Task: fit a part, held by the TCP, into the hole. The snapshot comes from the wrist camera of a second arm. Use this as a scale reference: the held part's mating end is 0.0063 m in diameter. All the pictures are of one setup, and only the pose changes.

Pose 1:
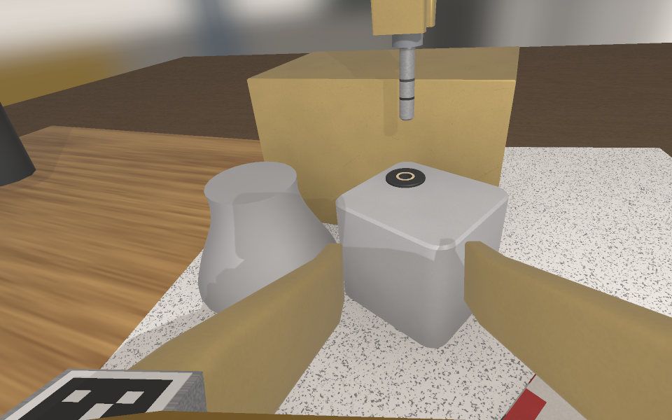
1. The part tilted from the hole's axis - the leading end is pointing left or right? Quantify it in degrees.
0°

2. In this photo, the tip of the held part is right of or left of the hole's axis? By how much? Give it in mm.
right, 0.3 mm

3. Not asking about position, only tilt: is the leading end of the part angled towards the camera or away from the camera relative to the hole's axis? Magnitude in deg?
towards, 1°

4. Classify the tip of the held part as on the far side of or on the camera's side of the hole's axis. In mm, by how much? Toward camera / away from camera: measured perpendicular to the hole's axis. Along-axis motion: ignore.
camera's side, 1.9 mm
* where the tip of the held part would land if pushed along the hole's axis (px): [405, 177]
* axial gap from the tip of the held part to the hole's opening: 29.1 mm

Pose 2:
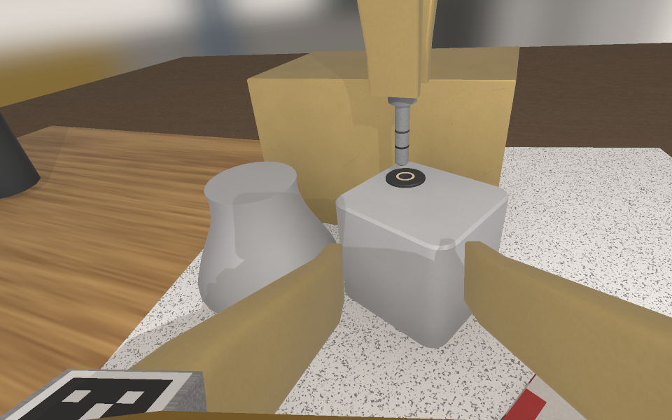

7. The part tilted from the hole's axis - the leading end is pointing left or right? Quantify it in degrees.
left, 1°

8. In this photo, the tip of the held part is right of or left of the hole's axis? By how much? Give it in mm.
left, 1.8 mm

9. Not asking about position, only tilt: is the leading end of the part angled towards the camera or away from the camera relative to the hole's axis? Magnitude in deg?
away, 5°

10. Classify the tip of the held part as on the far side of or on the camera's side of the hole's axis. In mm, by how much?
camera's side, 3.9 mm
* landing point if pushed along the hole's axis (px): [401, 179]
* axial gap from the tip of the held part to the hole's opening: 8.6 mm

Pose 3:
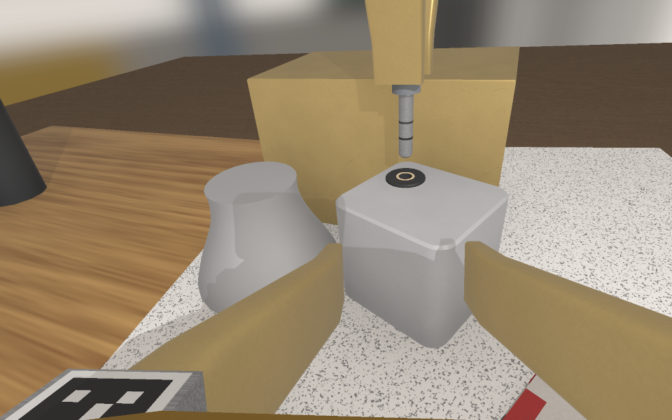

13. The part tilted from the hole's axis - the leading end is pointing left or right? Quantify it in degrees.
0°

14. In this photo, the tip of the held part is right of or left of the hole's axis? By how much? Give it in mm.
0.0 mm

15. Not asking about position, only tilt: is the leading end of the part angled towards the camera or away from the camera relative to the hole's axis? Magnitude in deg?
0°

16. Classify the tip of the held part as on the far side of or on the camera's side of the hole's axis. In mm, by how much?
0.0 mm
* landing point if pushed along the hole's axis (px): [405, 176]
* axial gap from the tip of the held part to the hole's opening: 10.7 mm

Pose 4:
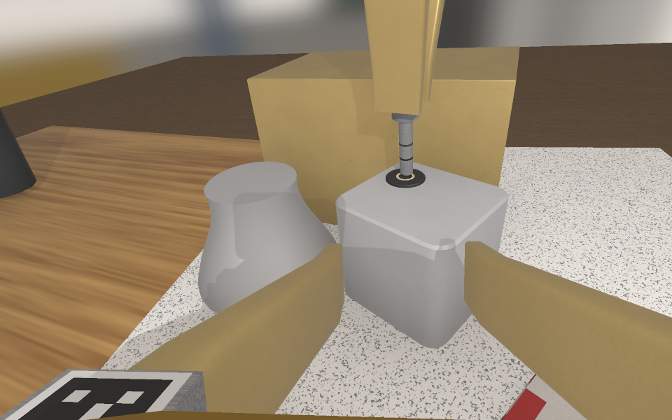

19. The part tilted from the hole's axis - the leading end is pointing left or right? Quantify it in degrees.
right, 1°

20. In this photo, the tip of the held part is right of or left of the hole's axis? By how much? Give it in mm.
right, 0.6 mm

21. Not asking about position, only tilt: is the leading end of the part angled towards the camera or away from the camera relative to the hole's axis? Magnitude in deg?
away, 6°

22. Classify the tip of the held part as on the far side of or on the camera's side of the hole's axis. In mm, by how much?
far side, 2.2 mm
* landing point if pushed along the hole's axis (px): [406, 174]
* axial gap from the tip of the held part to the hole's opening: 0.4 mm

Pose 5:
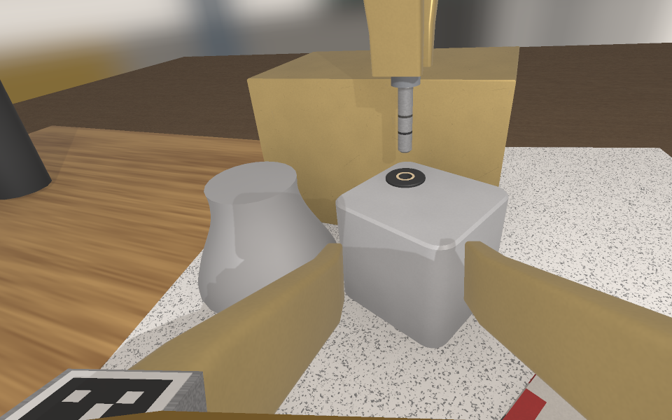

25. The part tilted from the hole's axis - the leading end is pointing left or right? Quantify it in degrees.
0°

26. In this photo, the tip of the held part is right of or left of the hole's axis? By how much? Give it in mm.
left, 0.3 mm

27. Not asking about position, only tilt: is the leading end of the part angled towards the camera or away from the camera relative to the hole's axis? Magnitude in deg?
0°

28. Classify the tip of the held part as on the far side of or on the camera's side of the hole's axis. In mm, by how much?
camera's side, 3.1 mm
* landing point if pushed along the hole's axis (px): [404, 179]
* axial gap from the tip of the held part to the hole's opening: 14.5 mm
